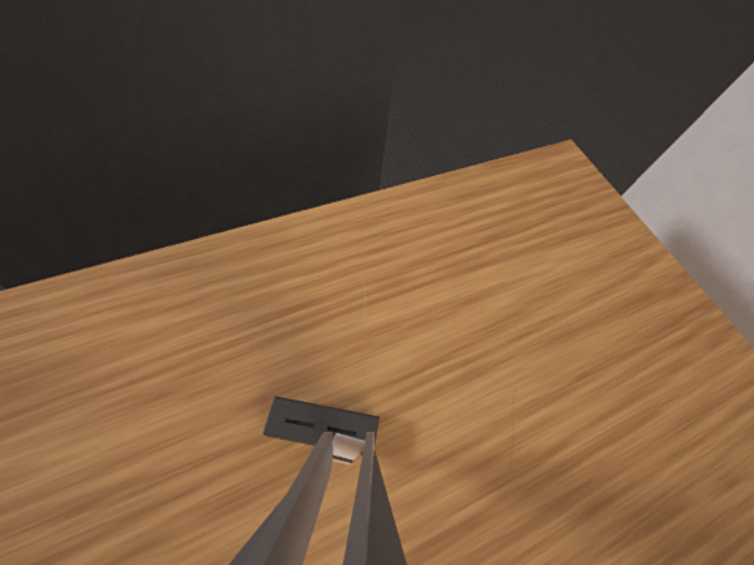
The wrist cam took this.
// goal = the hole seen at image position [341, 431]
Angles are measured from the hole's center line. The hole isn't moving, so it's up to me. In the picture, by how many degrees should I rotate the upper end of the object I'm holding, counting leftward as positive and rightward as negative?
10.2°
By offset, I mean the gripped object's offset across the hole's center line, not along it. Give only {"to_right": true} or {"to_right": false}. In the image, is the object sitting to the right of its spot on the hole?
{"to_right": false}
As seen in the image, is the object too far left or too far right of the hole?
Too far left
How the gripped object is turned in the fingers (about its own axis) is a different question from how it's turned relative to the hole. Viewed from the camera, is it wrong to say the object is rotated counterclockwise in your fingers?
Yes
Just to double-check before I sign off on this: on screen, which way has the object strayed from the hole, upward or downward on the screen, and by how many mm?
Downward, 13.7 mm
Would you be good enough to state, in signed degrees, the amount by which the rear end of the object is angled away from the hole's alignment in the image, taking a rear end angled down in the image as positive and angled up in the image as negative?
-9.1°
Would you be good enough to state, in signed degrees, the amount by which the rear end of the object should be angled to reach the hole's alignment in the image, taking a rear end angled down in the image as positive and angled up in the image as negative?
+9.1°
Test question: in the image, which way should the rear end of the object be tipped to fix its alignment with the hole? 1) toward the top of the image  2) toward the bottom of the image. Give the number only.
2
